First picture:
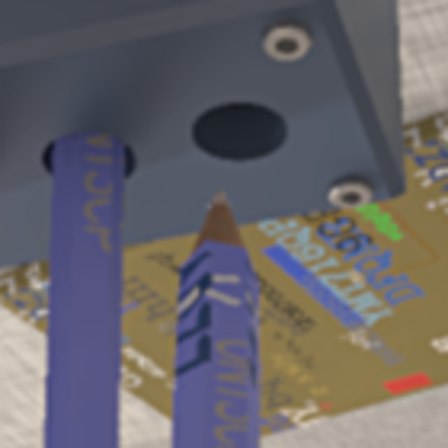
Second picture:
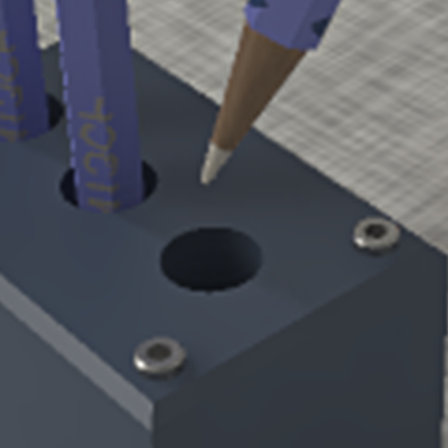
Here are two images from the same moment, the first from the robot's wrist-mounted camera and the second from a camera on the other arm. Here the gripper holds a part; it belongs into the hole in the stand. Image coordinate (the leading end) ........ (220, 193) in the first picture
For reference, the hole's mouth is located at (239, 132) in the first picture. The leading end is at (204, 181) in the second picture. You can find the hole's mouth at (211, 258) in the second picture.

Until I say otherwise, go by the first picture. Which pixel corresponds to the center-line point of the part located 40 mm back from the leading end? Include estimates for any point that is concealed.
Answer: (217, 394)
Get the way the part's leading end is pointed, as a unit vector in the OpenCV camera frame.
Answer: [0.01, -0.65, 0.76]
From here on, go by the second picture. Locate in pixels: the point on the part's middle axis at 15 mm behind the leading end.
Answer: (266, 55)
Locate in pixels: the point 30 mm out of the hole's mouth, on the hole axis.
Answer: (197, 10)
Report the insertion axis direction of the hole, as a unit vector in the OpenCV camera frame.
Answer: [0.05, 0.77, 0.64]
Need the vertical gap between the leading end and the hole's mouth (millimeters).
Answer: 8.3 mm
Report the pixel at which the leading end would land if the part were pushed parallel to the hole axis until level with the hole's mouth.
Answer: (208, 245)
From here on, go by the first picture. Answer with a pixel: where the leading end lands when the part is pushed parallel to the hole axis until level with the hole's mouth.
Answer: (220, 129)
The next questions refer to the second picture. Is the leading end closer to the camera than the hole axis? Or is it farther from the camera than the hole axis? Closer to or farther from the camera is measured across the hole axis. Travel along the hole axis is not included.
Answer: Farther
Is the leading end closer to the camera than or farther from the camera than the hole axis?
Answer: Farther
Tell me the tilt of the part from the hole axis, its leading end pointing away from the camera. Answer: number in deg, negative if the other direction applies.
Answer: -11
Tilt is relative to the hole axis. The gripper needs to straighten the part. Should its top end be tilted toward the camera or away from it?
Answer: toward
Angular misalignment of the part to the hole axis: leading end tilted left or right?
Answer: Left
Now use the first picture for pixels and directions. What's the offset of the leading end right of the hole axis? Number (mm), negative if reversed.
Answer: -2.2
